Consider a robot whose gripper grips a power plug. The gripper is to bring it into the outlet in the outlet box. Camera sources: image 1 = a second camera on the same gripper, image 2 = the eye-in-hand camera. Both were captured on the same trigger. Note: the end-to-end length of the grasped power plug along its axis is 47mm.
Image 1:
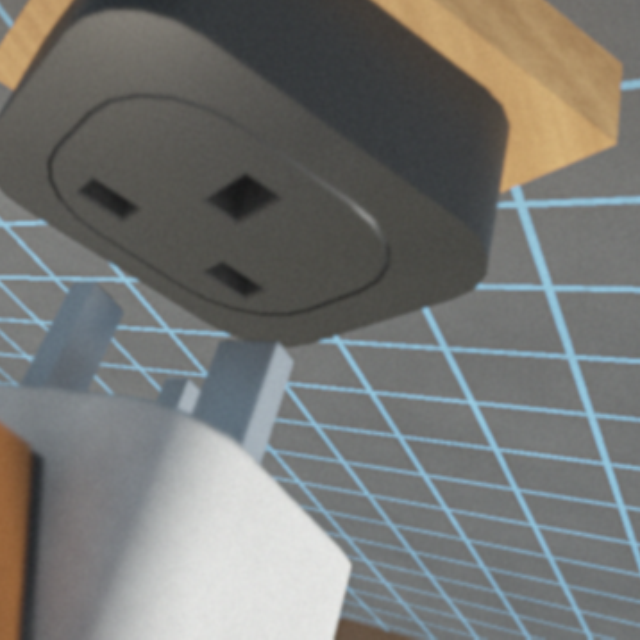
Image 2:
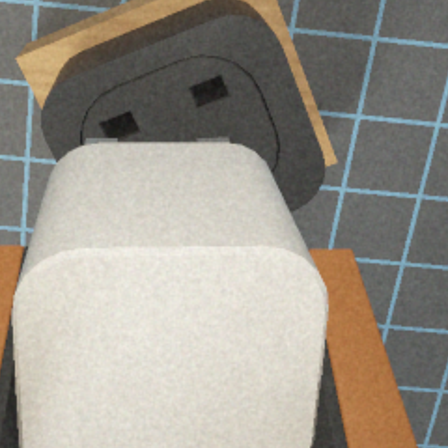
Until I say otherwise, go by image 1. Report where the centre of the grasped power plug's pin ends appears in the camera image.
(205, 345)

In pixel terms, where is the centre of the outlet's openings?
(208, 219)

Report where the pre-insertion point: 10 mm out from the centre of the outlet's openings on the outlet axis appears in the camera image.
(183, 282)

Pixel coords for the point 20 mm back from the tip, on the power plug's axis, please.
(145, 497)

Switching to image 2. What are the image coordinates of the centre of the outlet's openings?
(180, 145)

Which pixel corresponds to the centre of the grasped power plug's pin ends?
(156, 188)

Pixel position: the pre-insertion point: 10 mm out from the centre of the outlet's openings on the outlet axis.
(182, 166)

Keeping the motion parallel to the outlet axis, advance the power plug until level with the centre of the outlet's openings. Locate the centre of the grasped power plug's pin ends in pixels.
(156, 153)

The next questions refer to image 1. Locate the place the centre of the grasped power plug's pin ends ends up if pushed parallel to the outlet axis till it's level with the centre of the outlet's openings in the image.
(241, 243)

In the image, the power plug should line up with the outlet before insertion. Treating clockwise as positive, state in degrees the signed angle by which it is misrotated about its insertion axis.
+24°

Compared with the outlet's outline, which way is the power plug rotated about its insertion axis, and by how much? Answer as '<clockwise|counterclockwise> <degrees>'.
clockwise 24

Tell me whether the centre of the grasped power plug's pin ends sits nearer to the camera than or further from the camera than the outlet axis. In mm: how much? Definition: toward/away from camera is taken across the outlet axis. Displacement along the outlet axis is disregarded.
2.7 mm further

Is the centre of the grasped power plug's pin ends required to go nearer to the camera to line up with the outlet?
yes

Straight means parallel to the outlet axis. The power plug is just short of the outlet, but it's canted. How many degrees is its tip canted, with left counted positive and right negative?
-2°

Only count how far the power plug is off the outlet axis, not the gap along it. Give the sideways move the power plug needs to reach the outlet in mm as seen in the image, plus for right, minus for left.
-5.2 mm

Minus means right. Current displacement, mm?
-5.2 mm
